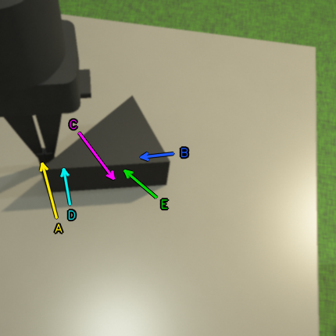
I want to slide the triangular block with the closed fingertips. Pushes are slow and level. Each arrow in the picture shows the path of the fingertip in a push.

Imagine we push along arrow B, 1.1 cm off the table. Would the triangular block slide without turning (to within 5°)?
Yes.
